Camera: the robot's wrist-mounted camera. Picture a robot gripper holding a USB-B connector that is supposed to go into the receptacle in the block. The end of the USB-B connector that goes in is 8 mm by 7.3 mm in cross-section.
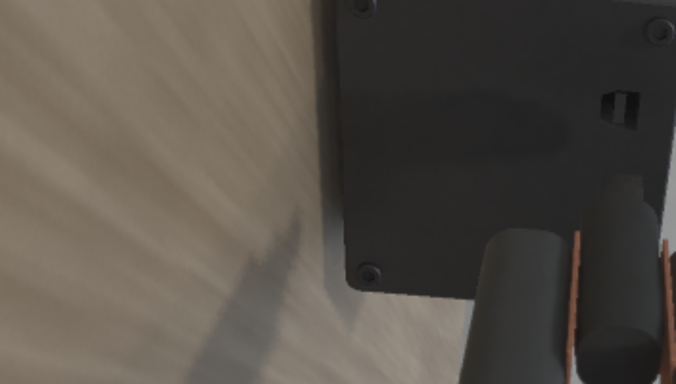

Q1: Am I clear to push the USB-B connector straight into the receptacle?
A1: Yes. It's lined up and straight, so slide it straight in.
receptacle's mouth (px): (619, 110)
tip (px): (618, 193)
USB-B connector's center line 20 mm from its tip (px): (618, 253)
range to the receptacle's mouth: 22.5 cm
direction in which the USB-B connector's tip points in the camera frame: [0.00, -0.53, 0.85]
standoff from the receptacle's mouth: 35.6 mm
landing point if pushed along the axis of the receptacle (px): (619, 110)
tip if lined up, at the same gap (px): (619, 193)
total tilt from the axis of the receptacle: 0°
